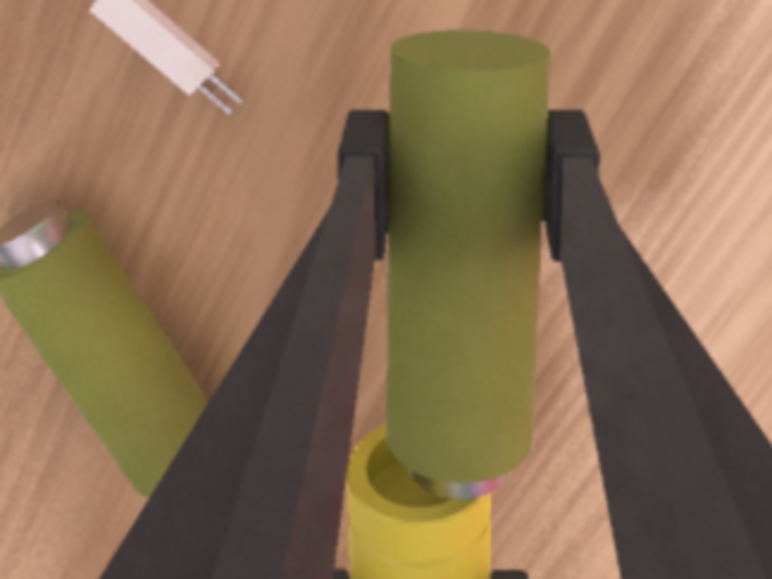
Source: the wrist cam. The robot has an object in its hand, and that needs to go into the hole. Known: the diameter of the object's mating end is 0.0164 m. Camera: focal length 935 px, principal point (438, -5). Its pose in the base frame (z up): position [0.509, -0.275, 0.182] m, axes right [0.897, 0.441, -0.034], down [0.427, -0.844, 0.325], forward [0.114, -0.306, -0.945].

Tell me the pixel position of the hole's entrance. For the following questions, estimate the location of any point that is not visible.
(419, 465)

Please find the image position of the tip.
(458, 464)

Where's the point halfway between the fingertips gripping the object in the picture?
(466, 161)

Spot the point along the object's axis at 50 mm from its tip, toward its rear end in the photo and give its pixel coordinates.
(466, 166)

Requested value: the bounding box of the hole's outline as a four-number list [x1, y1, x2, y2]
[366, 428, 472, 507]

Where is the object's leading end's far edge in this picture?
(457, 432)

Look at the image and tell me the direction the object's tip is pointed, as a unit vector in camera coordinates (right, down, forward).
[-0.02, 0.98, 0.19]

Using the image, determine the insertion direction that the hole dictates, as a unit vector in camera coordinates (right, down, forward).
[0.00, 0.96, 0.26]

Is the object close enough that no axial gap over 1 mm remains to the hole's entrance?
Yes

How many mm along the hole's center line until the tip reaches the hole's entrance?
0.8 mm

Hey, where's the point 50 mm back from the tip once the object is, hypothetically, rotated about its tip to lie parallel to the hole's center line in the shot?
(459, 176)

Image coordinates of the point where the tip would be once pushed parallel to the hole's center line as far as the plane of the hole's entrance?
(458, 468)

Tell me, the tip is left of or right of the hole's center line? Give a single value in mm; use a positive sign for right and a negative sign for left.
6.2

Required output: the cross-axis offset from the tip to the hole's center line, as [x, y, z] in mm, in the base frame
[-5.5, -2.8, -0.4]

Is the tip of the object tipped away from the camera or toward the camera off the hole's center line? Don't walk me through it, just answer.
Toward

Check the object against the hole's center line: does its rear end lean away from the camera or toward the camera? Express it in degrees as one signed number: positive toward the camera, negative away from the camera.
-4

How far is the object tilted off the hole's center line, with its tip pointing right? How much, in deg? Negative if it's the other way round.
-1
